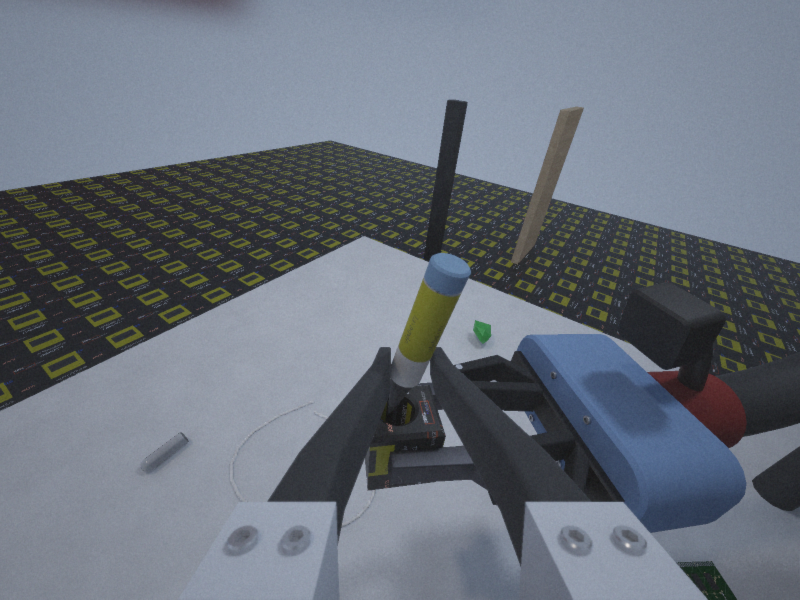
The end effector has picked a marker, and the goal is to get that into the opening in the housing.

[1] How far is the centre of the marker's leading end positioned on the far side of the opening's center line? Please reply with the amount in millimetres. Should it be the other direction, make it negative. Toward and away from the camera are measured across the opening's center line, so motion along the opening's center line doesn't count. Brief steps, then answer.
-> Leading end at [389, 412], opening at [396, 407]
Gap along the axis ≈ 0.6 mm
Pushed straight in, it lands at [389, 412]
Its miss has a component of 6.4 px to the near side
Scale that way ≈ 1.52 px/mm
Offset = 6.4 / 1.52 = 4.2 mm
=> -4.2
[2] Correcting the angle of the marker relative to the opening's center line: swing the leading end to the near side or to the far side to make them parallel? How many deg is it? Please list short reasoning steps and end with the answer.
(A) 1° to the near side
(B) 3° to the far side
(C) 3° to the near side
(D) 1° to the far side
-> Leading end at [389, 412]
50 mm back along its center line: [416, 347]
If it were straight, that would be at [396, 339]
The difference has a component of 3.7 px to the near side
At about 1.45 px/mm, that's 3.7 / 1.45 = 2.6 mm
Its back end leans asin(2.6 / 50) = 3° that way, so its leading end points to the far side
=> C
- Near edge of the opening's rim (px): [395, 423]
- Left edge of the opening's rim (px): [377, 405]
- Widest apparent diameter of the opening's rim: 38 px
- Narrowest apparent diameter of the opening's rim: 31 px
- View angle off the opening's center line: 39°
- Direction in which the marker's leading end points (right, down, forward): [-0.26, 0.78, 0.57]
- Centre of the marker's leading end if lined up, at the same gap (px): [396, 406]
